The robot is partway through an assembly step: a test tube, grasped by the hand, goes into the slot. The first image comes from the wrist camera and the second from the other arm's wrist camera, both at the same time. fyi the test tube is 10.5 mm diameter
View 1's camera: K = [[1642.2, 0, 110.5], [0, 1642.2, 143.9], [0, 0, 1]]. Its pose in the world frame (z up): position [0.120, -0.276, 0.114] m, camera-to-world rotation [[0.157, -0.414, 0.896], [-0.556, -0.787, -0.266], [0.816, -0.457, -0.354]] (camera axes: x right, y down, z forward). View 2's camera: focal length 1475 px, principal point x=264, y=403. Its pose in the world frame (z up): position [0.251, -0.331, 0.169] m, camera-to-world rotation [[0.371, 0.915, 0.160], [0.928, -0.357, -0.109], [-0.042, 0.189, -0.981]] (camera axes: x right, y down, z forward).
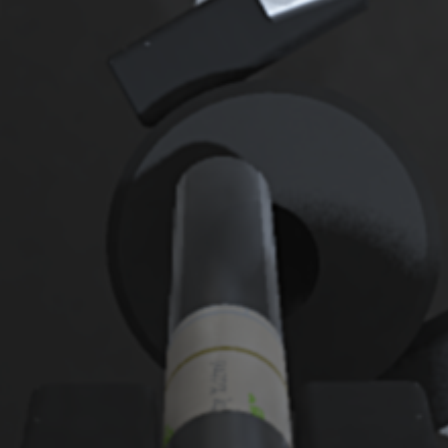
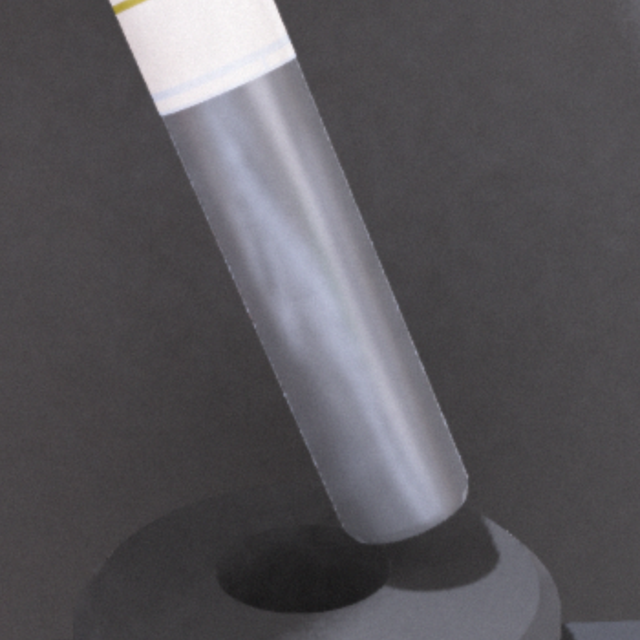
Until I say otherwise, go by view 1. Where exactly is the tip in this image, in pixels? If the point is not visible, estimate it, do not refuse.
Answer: x=222, y=196

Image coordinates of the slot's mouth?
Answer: x=257, y=262

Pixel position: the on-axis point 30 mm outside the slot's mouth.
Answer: x=238, y=292

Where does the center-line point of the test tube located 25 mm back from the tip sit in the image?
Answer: x=224, y=302

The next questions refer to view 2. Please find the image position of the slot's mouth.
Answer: x=303, y=567

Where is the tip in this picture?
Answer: x=409, y=512

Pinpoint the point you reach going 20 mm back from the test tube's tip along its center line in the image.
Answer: x=310, y=280

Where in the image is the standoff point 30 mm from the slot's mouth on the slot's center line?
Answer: x=287, y=201

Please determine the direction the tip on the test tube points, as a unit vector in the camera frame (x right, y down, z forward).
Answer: [0.39, 0.88, 0.26]

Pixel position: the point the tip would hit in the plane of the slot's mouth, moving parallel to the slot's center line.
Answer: x=410, y=567

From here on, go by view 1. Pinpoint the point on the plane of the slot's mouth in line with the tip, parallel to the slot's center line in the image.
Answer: x=225, y=194

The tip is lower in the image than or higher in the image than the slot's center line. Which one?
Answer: higher

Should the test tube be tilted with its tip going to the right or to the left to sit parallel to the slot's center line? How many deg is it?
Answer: 5° right

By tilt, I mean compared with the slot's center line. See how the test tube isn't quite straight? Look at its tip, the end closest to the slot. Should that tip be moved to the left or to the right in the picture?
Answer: Right

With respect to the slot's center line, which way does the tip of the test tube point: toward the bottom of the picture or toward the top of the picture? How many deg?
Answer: 21° up

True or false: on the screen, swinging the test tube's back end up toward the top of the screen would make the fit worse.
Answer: False

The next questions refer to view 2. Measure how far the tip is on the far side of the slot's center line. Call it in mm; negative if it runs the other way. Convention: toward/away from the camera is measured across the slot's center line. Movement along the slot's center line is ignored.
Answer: -0.5

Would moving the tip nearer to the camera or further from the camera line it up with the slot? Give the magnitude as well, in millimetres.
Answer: 0.5 mm further
